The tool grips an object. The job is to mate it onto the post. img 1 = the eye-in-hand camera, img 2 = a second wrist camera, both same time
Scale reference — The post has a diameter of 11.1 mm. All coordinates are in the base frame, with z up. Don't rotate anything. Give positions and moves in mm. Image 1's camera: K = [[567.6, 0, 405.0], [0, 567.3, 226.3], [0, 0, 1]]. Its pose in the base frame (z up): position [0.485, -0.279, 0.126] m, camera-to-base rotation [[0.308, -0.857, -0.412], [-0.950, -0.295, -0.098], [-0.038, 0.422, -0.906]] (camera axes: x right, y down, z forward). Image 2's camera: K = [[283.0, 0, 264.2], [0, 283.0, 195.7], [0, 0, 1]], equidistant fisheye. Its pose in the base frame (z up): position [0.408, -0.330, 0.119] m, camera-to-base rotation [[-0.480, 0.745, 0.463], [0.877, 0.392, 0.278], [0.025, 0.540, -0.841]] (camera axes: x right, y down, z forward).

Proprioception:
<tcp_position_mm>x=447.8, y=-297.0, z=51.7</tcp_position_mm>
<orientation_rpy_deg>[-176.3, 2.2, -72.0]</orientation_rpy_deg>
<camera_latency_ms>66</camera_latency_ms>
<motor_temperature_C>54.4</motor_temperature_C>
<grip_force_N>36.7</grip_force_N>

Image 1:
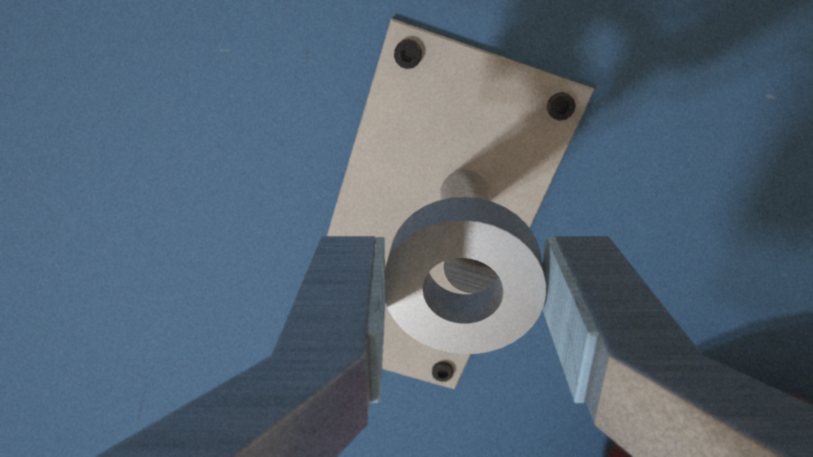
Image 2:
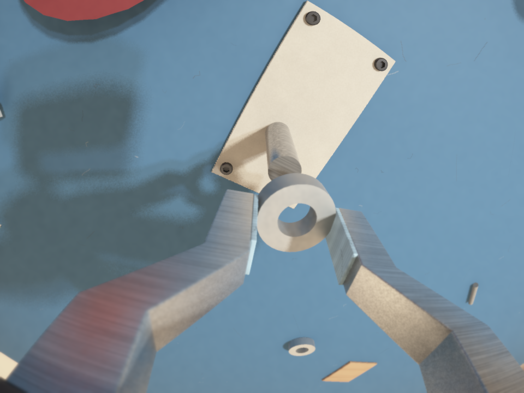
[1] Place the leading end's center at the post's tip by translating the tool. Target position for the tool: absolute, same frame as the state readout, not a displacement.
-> x=442.6, y=-301.6, z=41.0
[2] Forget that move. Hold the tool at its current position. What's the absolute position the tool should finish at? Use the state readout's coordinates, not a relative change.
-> x=447.8, y=-297.0, z=51.7
